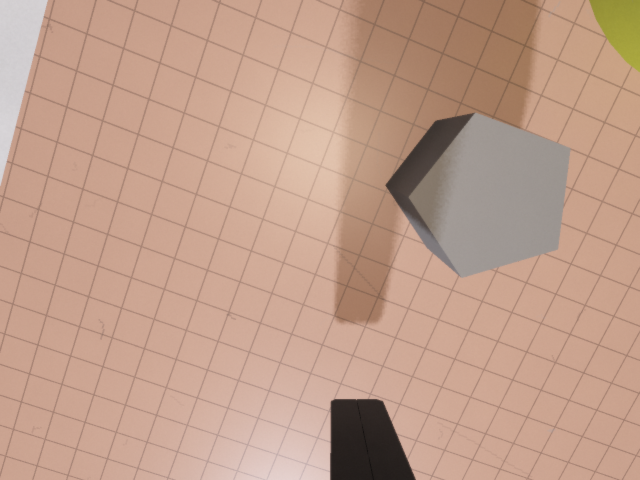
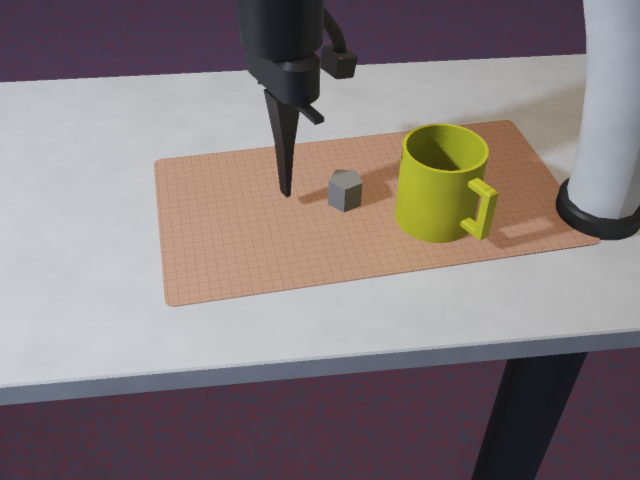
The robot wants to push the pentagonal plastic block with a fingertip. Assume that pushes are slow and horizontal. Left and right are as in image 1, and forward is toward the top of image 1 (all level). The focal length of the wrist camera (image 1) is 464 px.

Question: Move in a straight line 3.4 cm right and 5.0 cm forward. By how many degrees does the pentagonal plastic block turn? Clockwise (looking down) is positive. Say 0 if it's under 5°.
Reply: -15

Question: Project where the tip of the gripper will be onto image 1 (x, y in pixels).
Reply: (493, 221)

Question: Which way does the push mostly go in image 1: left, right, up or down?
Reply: up

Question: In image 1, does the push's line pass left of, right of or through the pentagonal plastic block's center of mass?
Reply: Right of it
